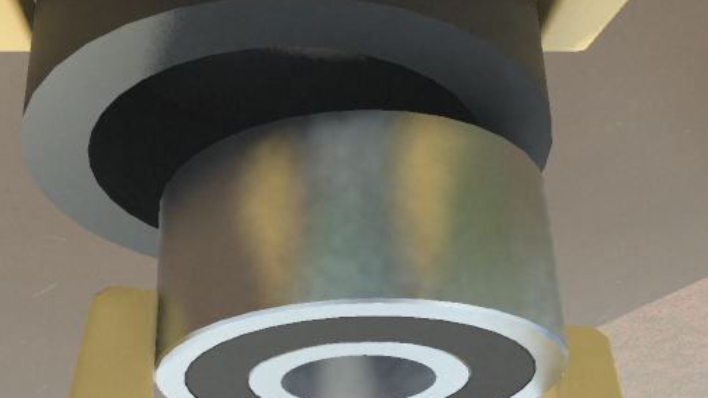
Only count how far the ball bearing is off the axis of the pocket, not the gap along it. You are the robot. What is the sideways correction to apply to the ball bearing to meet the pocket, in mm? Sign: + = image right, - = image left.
-6.6 mm
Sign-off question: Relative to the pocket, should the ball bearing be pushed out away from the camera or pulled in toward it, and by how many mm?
In toward the camera, 3.8 mm
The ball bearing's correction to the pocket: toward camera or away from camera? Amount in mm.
Toward camera, 3.8 mm.
